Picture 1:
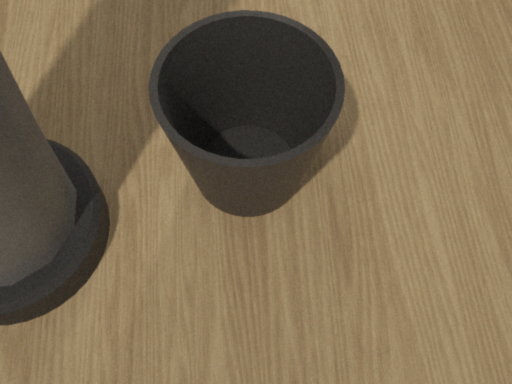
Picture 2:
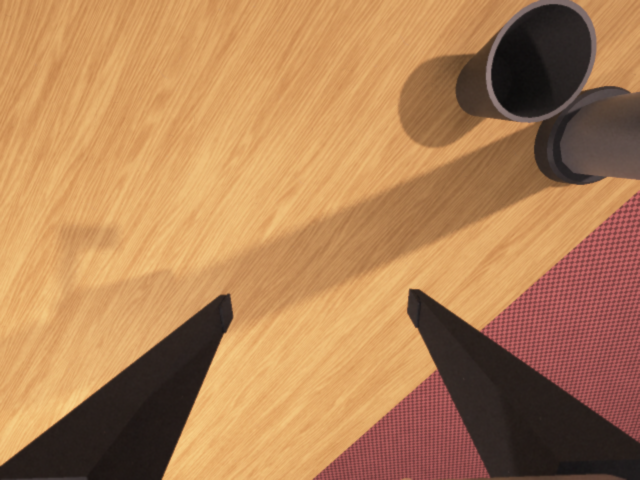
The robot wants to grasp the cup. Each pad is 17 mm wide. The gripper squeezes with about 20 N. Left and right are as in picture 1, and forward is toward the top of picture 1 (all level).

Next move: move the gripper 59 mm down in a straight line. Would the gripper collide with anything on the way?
No
